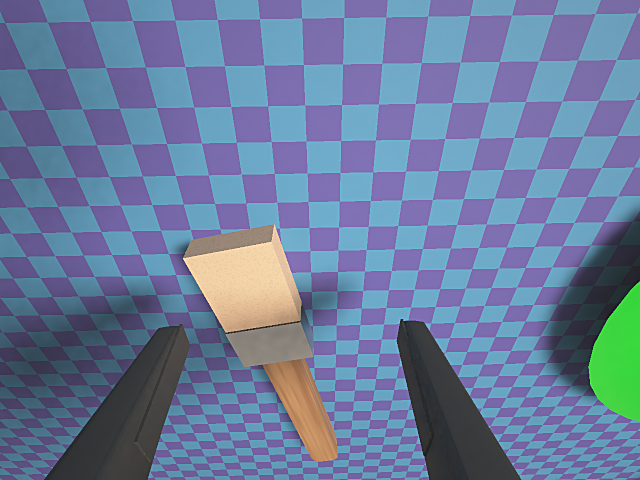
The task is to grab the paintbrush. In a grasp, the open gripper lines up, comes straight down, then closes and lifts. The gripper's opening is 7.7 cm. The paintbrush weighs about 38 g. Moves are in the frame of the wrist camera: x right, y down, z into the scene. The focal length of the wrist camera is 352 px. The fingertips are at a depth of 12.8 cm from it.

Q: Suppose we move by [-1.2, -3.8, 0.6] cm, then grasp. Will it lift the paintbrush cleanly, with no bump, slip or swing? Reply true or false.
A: false

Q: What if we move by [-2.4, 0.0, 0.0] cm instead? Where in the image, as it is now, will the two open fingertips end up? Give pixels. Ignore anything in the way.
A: [119, 334] and [331, 330]

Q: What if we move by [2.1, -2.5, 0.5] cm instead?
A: [248, 266] and [451, 261]

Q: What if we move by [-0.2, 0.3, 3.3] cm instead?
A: [208, 321] and [377, 317]

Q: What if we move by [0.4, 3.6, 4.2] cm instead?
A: [228, 386] and [388, 382]

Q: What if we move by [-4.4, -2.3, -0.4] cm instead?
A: [55, 272] and [274, 267]

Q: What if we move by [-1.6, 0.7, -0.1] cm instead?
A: [141, 354] and [355, 349]

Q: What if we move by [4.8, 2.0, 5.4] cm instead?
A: [319, 345] and [468, 341]
